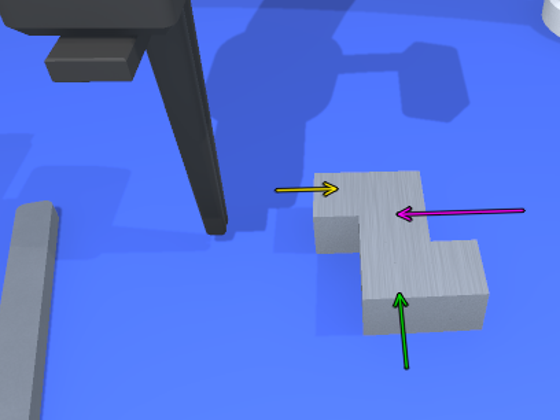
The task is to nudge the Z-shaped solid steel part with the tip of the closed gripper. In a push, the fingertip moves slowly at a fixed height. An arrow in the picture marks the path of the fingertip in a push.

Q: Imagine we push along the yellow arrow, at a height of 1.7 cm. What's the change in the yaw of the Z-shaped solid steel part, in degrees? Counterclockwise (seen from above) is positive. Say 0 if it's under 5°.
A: -10
